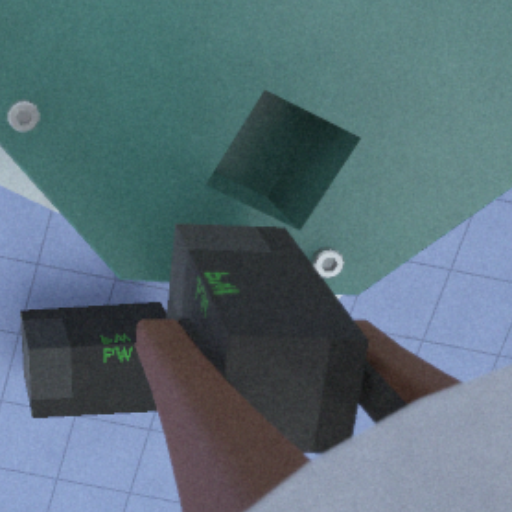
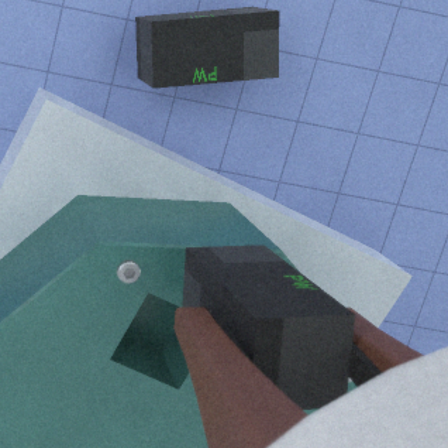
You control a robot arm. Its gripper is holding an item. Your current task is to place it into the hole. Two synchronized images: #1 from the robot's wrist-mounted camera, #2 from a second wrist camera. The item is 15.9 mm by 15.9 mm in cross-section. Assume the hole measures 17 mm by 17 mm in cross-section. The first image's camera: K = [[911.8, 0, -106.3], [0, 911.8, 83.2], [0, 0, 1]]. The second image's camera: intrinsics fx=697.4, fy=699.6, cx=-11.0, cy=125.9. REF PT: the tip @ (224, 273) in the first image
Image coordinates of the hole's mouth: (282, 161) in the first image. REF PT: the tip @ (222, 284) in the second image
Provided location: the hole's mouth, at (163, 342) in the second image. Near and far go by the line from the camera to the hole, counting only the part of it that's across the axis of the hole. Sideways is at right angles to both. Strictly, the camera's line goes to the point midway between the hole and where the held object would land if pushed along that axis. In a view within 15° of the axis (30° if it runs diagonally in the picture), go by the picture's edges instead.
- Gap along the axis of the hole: 5.8 mm
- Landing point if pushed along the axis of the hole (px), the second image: (212, 271)
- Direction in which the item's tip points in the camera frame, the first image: [0.08, -0.29, 0.95]
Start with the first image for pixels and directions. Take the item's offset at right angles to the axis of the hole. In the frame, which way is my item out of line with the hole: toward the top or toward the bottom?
bottom
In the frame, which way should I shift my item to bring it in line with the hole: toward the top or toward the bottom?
top
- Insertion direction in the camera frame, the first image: [0.03, -0.26, 0.97]
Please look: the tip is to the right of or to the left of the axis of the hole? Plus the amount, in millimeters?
Left, 9.2 mm
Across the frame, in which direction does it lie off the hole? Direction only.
left
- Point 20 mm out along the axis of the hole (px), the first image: (341, 213)
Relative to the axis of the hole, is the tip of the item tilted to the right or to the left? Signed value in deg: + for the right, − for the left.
+3
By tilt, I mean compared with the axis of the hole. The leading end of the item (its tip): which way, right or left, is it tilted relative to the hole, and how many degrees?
Right, 3°
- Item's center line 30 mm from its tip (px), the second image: (301, 363)
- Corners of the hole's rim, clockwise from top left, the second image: (148, 292), (218, 324), (178, 389), (109, 359)
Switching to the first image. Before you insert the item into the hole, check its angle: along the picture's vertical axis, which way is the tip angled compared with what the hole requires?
Up
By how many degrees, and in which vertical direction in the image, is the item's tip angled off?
2° up
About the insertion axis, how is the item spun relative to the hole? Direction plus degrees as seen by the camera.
CCW 26°
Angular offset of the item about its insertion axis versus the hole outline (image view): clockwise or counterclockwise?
counterclockwise
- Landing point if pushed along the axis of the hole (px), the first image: (212, 256)
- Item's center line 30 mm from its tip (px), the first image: (289, 394)
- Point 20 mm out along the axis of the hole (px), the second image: (193, 399)
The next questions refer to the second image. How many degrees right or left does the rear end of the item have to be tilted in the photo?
4° left.
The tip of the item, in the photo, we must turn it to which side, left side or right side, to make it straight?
right
